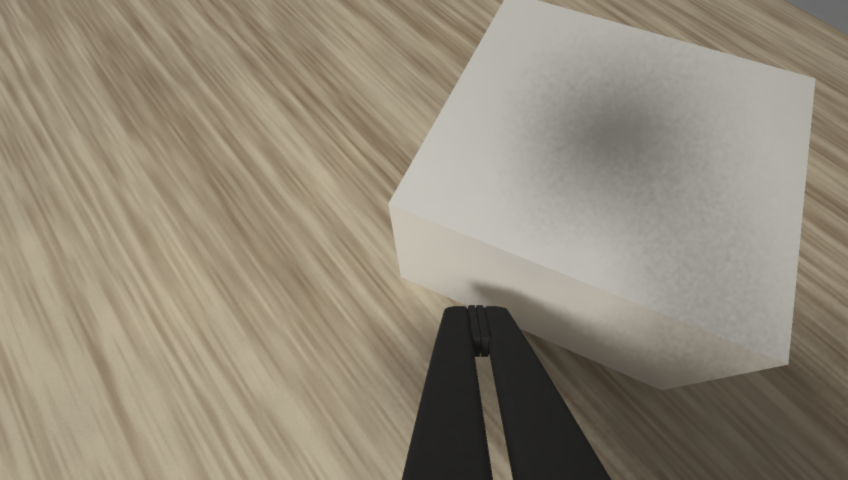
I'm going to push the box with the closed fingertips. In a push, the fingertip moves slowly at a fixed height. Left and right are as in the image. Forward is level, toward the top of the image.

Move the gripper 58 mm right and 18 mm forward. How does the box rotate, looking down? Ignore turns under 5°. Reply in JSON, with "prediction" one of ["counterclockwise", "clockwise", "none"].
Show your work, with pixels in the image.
The push goes from (475, 313) to (656, 257).
In the image, it goes mostly right.
The center of mass is at (584, 189). Projected to the push's height, it's at (600, 163).
The push's line passes below the center of mass.
Pushing right, below the center of mass, turns it counterclockwise.
Answer: {"prediction": "counterclockwise"}

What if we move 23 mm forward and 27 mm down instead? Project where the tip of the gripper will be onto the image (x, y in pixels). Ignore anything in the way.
(464, 271)

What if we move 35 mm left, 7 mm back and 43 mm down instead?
(372, 361)

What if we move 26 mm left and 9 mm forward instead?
(388, 284)
